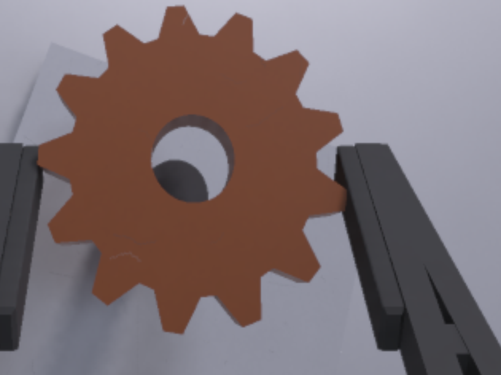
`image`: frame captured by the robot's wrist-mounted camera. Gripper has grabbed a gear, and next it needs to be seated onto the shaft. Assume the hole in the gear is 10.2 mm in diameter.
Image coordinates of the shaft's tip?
[175, 194]
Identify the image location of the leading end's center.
[189, 166]
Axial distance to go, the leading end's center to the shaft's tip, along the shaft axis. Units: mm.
Unclear when looking along the axis: roughly 4 to 19 mm. A look from the side would help.
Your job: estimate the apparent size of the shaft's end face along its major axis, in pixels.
72
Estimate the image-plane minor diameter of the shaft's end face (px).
65
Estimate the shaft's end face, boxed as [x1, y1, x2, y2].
[142, 159, 208, 231]
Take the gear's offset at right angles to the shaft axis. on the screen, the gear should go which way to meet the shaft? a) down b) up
a
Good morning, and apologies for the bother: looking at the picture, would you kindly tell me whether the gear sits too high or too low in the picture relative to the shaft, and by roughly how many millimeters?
Too high, by 3 mm
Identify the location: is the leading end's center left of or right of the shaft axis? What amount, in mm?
1 mm left
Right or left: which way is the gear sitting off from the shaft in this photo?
left
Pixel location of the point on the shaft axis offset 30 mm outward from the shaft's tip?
[223, 177]
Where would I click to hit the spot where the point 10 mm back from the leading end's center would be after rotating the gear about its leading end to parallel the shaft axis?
[205, 159]
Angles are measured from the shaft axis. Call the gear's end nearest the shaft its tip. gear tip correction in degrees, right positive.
-9
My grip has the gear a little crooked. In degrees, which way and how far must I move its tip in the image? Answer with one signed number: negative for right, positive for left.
9°
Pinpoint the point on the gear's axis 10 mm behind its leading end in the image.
[192, 158]
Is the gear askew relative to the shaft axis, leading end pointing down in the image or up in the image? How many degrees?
1° down
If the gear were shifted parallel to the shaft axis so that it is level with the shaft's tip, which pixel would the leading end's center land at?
[169, 176]
